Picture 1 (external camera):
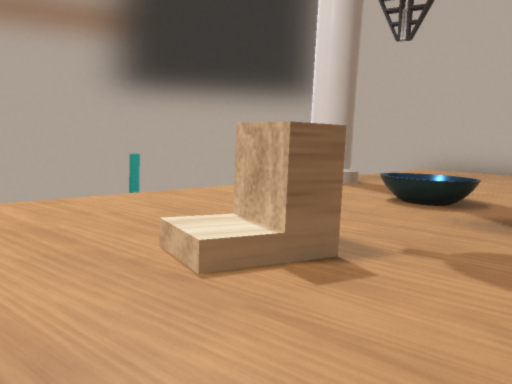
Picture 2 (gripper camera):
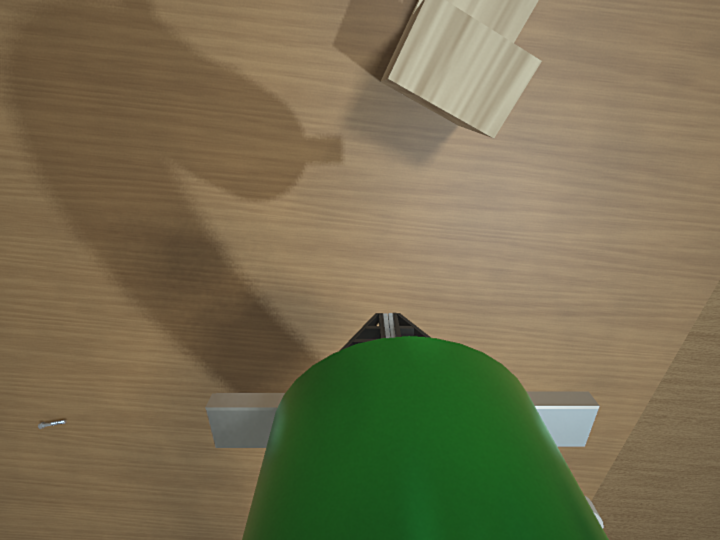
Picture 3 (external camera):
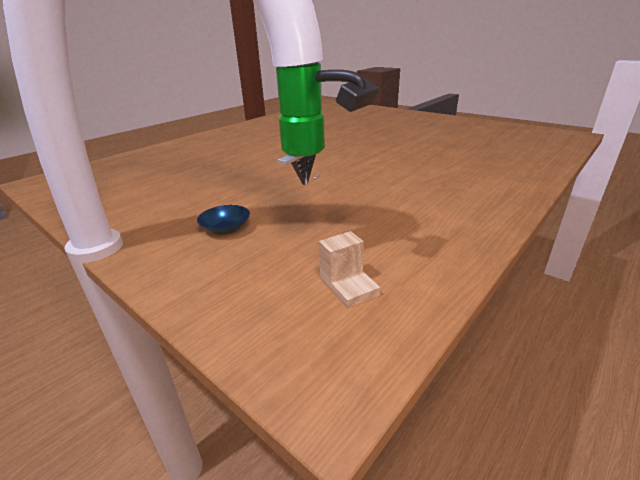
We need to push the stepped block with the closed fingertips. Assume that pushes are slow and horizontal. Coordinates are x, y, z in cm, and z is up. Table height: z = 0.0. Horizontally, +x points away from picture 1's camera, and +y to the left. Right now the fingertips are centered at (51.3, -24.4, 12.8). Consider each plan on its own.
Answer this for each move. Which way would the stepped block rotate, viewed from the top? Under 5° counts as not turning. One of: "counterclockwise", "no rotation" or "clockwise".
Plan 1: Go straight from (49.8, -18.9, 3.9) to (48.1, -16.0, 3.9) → counterclockwise
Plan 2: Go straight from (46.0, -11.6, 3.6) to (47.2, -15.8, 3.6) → clockwise
